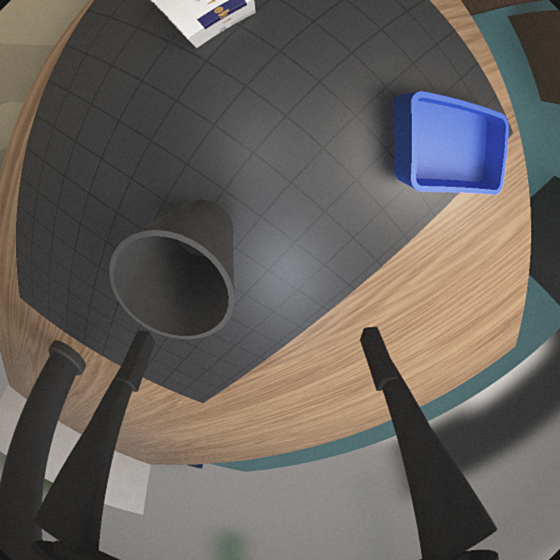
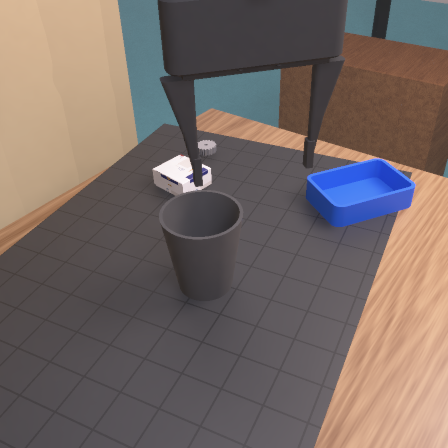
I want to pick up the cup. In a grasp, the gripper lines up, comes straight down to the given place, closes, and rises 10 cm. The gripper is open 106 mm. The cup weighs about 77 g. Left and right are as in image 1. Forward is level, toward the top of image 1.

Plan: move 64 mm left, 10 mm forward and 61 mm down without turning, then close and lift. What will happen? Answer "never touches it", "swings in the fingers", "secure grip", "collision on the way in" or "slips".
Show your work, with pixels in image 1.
Open fingertips: (108, 263) and (240, 256)
Their height above the table: 70 mm
Way in: clear.
The fingers overlap it by 26 mm from their tips.
Width at the pads: 83 mm
Once gripped, the pads press on it about 10° from head-on.
Weight: about 77 g
Center of mass: (188, 253), 10 mm horizontally from the middle of where it's gripped
The pads can hold that.
Answer: secure grip
